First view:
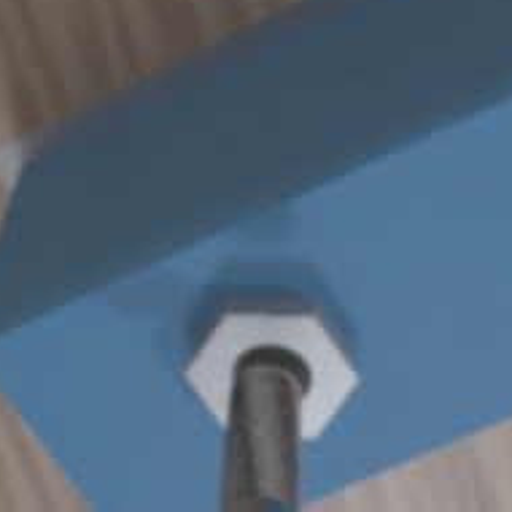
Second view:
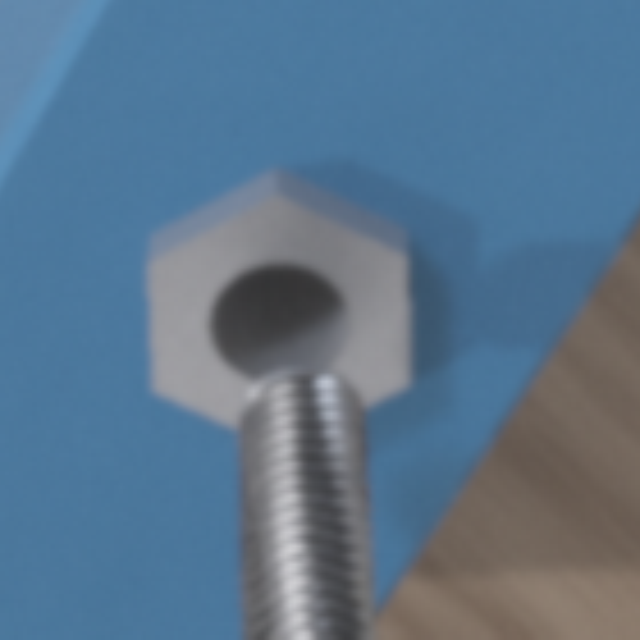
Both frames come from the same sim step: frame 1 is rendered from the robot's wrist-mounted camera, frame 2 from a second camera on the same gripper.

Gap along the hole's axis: 4.4 mm
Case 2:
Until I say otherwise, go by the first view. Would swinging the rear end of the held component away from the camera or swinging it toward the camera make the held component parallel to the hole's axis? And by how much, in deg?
Away, 9 degrees
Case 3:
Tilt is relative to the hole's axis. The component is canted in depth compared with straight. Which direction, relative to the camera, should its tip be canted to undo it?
Toward the camera
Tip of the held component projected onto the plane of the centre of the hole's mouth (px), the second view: (303, 353)
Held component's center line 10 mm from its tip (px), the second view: (307, 580)
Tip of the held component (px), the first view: (265, 396)
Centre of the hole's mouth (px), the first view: (271, 377)
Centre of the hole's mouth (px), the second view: (279, 324)
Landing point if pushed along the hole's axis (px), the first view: (269, 357)
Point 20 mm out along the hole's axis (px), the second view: (270, 610)
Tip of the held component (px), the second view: (302, 410)
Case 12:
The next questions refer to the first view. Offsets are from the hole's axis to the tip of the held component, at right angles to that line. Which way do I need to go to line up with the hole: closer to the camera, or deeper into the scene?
Deeper into the scene.
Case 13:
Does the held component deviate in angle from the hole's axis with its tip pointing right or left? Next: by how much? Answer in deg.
Left, 2 degrees
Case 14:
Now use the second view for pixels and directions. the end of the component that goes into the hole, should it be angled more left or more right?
right
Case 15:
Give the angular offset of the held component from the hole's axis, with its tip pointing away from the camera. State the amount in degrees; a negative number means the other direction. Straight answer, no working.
-9
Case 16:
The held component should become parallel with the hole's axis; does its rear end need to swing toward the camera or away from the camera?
Toward
